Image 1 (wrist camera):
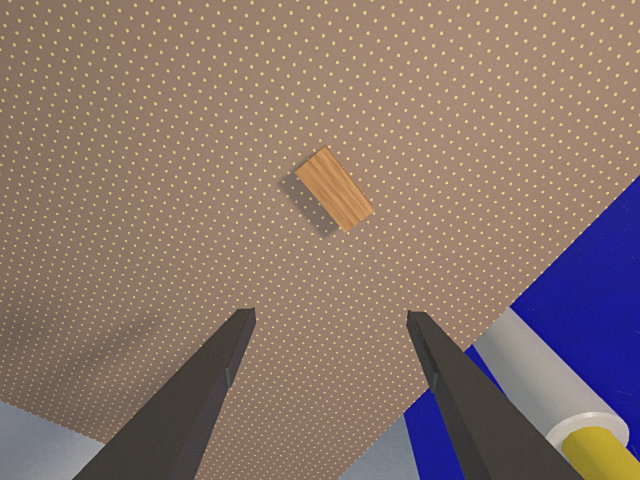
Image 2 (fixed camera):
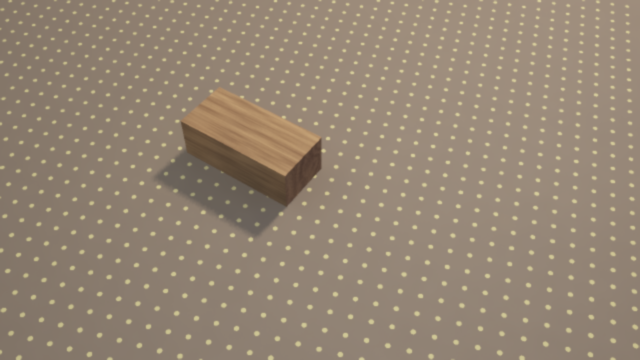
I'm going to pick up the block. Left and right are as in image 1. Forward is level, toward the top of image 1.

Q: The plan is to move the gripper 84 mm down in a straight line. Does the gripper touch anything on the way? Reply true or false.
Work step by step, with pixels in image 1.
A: Path of the gripper's tip: (330, 316) to (331, 251)
Height above the table: 144 mm to 60 mm
Nothing is in the way.
Answer: false
